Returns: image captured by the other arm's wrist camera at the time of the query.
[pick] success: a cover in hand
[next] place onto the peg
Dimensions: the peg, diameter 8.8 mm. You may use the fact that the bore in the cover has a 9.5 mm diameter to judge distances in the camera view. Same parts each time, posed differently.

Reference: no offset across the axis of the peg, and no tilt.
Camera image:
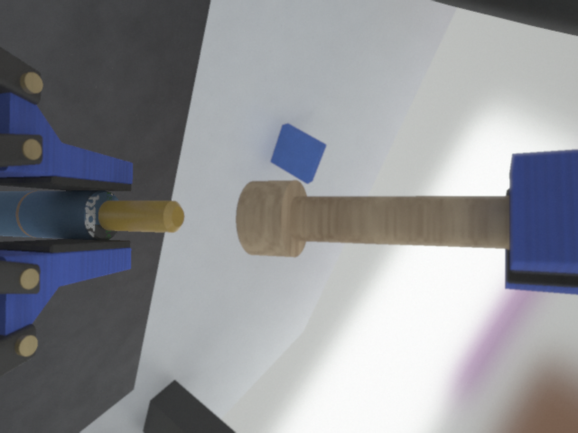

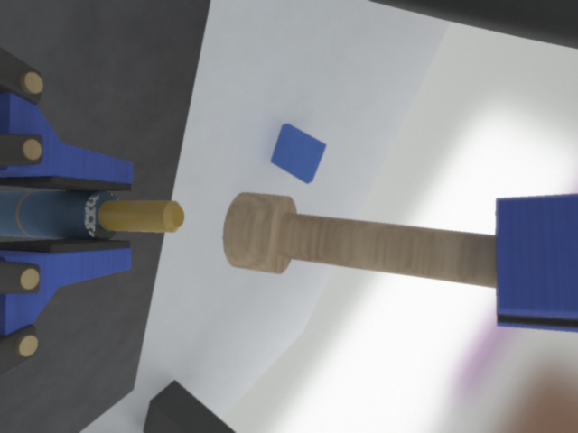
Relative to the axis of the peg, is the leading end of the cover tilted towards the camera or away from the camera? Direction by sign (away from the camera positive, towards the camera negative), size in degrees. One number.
-3
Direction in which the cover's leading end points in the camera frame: [-0.93, -0.10, 0.34]

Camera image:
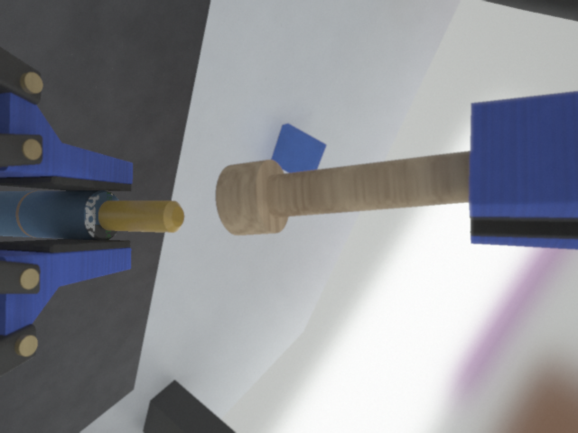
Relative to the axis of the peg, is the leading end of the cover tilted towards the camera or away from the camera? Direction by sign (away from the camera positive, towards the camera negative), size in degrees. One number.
3
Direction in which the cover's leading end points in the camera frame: [-0.90, 0.07, 0.43]

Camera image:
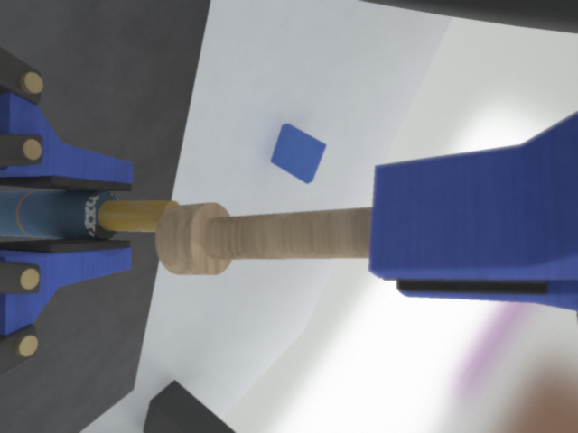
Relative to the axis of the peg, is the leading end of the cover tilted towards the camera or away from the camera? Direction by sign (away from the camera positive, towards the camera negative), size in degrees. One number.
6
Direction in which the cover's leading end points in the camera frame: [-0.87, 0.05, 0.48]
